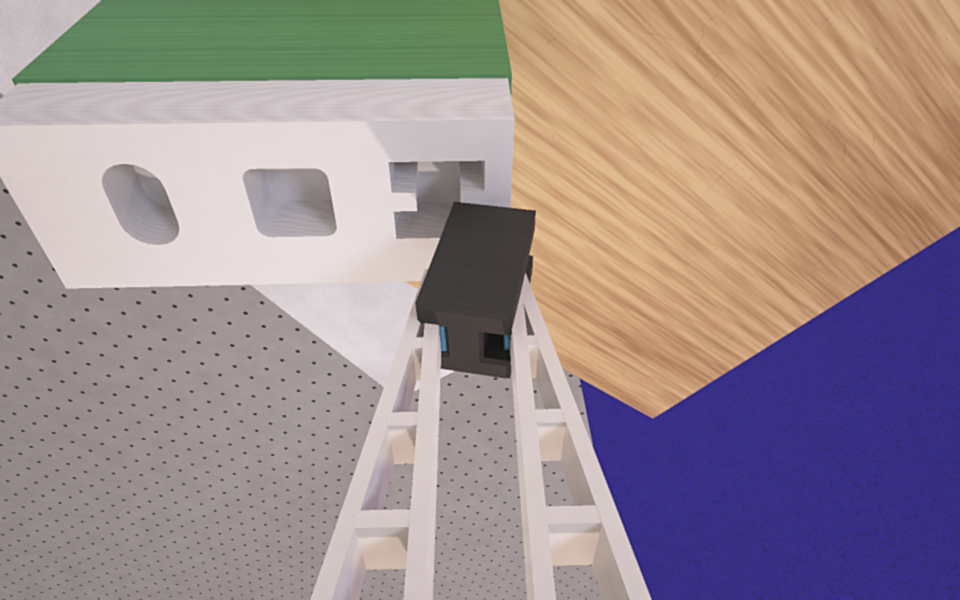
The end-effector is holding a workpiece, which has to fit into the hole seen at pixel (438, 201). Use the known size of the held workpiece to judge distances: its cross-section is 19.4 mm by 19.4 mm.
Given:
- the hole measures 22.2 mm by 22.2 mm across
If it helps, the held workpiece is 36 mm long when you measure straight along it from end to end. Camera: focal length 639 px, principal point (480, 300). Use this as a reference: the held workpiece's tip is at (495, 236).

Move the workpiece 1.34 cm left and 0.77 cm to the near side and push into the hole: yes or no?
No. Swing the workpiece's tail end 14° right, pivoting on its tip. Then make that move, and guide it straight in.
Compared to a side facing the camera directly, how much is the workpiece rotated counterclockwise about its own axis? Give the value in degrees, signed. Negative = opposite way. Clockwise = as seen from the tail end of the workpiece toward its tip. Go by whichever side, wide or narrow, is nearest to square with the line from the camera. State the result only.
12
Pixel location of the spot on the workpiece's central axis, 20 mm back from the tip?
(479, 291)
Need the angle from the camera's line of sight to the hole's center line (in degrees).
35°
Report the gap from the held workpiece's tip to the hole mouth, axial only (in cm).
0.45 cm
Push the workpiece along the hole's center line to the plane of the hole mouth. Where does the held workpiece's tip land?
(494, 225)
